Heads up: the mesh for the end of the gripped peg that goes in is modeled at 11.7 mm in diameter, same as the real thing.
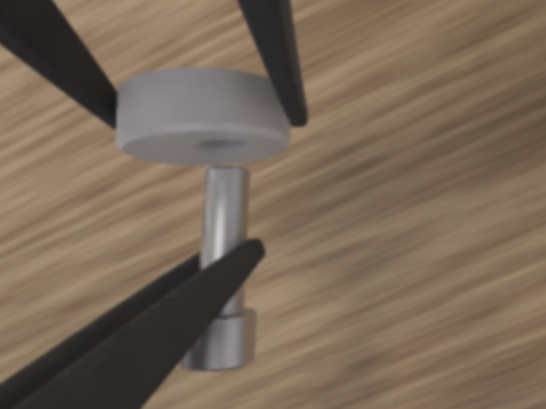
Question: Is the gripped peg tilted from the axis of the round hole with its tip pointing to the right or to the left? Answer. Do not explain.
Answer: right
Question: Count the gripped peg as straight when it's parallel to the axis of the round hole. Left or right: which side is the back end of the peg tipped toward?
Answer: Left
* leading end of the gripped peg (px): (228, 168)
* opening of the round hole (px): (223, 146)
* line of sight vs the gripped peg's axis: 84 degrees
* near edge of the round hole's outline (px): (223, 140)
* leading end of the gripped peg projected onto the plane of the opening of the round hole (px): (228, 144)
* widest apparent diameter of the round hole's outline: 52 px
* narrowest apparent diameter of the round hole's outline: 11 px
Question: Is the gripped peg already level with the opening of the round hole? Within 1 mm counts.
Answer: no
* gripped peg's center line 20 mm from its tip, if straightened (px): (229, 243)
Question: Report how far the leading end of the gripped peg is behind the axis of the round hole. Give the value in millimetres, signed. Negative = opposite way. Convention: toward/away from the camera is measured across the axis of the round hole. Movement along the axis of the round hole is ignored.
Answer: -2
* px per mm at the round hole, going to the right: 3.8
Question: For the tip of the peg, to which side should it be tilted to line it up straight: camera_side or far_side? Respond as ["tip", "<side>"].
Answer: ["tip", "far_side"]
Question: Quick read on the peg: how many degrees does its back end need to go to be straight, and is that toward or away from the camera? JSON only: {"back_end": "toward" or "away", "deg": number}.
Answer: {"back_end": "toward", "deg": 5}
